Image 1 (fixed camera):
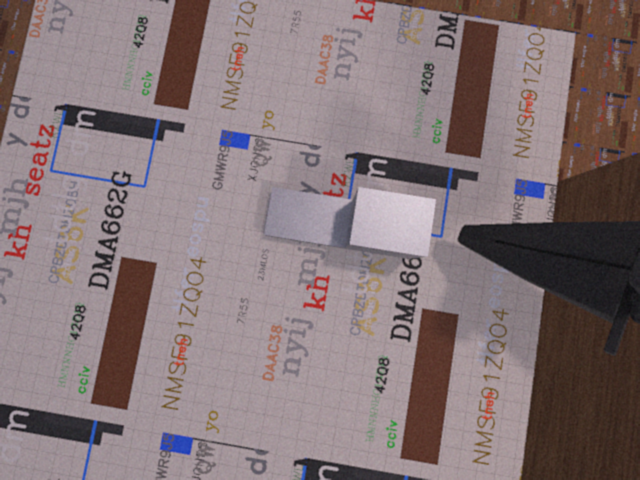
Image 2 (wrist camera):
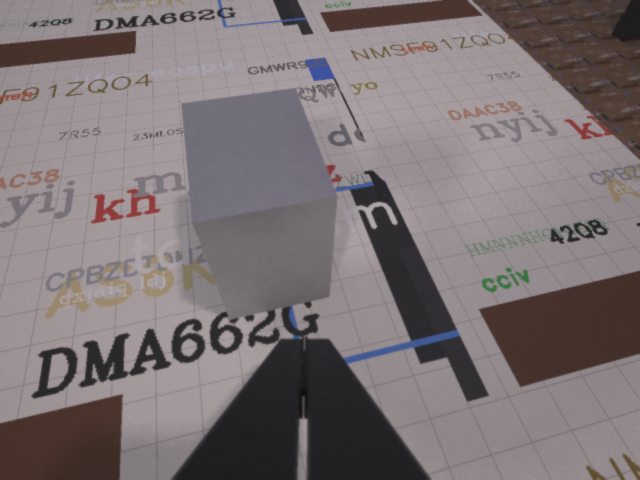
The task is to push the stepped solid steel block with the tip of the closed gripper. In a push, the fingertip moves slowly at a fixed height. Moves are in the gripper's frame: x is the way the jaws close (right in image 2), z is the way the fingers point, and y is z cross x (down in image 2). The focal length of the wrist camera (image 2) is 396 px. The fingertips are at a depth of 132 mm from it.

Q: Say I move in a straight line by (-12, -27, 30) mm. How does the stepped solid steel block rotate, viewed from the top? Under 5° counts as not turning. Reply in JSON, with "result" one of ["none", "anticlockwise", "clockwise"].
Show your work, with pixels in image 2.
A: The push goes from (304, 348) to (274, 248).
In image 2, it goes mostly up.
The center of mass is at (257, 193). Projected to the push's height, it's at (255, 180).
The push's line passes through the center of mass.
Pushing up, through the center of mass, slides it with almost no turn.
Answer: {"result": "none"}

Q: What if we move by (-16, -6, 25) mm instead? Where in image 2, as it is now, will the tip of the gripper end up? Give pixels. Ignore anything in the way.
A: (264, 303)

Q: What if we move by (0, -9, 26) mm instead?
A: (305, 295)

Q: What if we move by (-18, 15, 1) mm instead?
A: (252, 388)

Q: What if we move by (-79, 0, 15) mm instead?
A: (88, 331)
